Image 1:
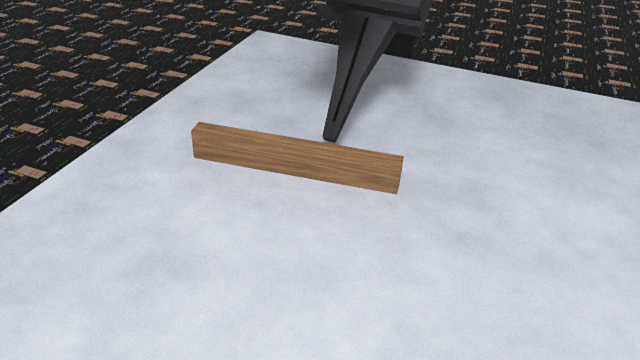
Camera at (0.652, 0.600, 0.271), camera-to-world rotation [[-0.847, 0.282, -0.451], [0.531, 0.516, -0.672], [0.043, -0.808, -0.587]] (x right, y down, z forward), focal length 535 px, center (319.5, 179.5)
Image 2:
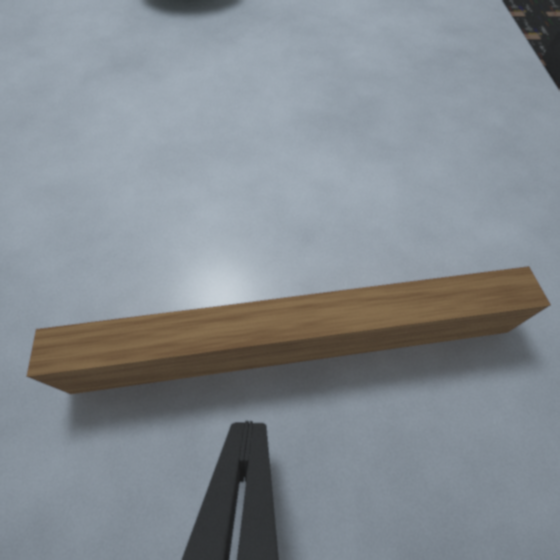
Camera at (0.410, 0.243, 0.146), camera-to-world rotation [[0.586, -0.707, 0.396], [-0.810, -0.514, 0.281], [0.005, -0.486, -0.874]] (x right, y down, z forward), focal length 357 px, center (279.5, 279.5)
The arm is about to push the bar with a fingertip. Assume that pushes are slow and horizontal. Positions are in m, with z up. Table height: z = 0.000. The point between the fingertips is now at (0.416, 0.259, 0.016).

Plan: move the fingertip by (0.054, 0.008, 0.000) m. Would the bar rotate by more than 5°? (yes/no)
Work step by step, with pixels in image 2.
The push goes from (249, 430) to (316, 302).
In image 2, it goes mostly up.
The center of mass is at (297, 331).
The push's line passes through the center of mass.
Pushing up, through the center of mass, slides it with almost no turn.
Answer: no

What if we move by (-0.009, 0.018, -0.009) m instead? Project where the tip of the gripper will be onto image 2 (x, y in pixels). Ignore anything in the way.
(196, 424)

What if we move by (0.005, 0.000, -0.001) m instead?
(257, 419)
